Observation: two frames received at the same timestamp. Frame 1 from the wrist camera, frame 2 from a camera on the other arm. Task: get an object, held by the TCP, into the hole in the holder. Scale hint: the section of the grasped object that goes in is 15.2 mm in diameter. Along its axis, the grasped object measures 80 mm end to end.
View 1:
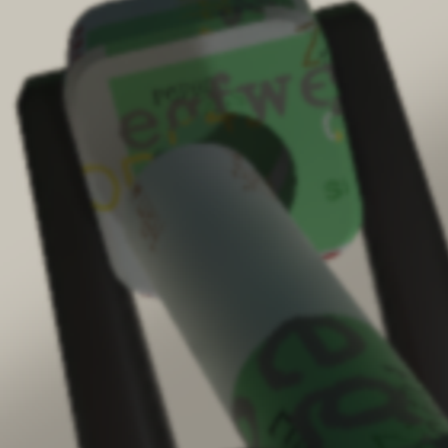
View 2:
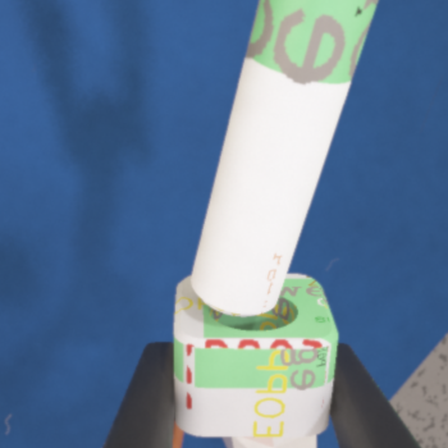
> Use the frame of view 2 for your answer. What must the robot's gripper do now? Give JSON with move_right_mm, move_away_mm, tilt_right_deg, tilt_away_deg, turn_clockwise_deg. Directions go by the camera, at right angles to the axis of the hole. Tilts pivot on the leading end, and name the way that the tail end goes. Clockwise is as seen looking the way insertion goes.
{"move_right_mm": 3.7, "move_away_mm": 0.8, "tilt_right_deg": -12, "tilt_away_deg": 7, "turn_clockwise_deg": 0}
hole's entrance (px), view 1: (222, 183)
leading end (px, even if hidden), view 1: (190, 205)
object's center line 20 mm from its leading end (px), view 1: (247, 291)
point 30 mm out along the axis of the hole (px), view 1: (241, 294)
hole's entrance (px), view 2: (253, 310)
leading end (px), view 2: (232, 295)
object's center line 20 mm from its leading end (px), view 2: (262, 190)
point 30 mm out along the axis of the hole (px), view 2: (260, 136)
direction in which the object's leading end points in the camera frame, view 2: [-0.21, 0.78, 0.59]
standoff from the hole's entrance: 2.9 mm
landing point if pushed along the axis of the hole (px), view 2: (231, 311)
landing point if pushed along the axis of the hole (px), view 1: (188, 196)
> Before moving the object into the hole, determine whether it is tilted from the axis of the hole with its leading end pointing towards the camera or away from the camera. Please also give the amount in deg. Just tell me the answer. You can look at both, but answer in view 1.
6.2 deg towards
